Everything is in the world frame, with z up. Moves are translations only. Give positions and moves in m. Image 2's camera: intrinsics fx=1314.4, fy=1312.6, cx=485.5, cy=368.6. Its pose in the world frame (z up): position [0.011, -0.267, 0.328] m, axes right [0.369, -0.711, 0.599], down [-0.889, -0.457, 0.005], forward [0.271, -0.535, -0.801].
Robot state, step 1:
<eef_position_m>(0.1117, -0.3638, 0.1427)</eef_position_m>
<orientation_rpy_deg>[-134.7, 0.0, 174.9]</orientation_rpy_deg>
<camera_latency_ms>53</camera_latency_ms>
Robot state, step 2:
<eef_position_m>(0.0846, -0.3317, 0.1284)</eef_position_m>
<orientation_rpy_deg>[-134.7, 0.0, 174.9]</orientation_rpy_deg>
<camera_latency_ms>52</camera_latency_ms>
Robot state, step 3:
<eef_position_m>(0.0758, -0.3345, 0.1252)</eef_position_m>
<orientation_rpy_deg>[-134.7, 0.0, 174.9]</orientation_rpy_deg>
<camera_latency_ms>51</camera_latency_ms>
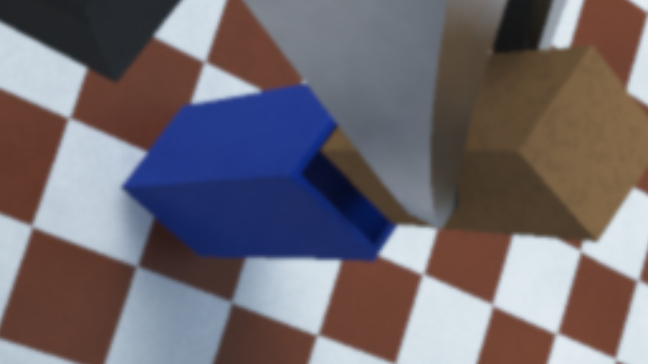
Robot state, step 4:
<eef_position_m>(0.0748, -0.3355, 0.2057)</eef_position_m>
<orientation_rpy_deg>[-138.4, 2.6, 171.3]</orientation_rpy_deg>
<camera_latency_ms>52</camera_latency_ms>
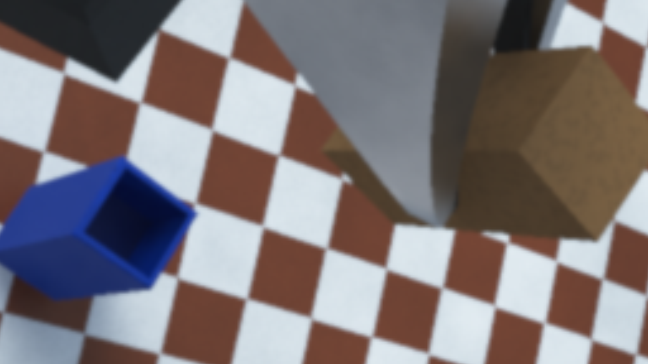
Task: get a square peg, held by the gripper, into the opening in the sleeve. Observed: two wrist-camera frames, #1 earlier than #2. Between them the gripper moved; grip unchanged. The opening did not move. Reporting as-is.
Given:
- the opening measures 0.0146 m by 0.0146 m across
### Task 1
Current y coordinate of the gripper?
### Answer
-0.3355

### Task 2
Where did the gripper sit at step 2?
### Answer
(0.0846, -0.3317, 0.1284)

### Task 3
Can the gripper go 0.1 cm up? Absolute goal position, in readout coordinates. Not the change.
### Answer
(0.0748, -0.3355, 0.2067)
